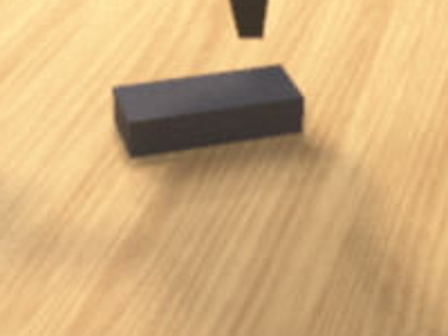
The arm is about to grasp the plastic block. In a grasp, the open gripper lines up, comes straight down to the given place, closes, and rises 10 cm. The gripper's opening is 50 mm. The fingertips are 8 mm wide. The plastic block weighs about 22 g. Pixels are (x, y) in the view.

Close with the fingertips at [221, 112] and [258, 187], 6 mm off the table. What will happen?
A finger hits the plastic block on the way in.
